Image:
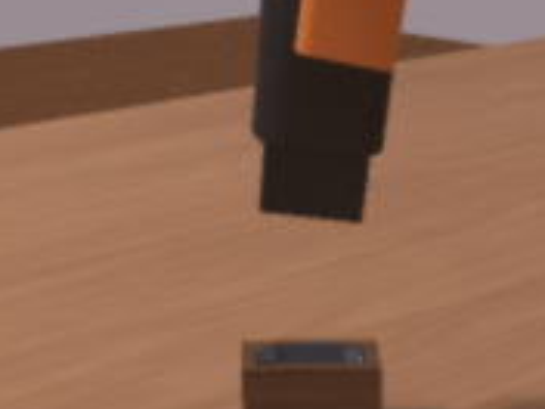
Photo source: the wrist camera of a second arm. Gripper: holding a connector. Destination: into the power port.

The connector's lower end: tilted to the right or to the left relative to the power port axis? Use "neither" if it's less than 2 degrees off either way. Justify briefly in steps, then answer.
Lower end at (310, 205)
20 mm back along its center line: (321, 96)
If it were straight, that would be at (307, 85)
The difference has a component of 13.8 px to the right
At about 5.91 px/mm, that's 13.8 / 5.91 = 2.3 mm
Its upper end leans asin(2.3 / 20) = 7° that way, so its lower end points to the left
Answer: Left
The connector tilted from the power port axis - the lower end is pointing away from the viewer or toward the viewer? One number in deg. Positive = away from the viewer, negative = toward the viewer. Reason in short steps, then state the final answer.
If it were straight, the connector would be seen about 77° from end-on
It's seen about 62° from end-on
Its upper end leans 77 - 62 = 15° toward the viewer, so its lower end points away from the viewer
Answer: +15
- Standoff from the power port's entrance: 26.3 mm
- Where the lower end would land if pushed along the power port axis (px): (314, 349)
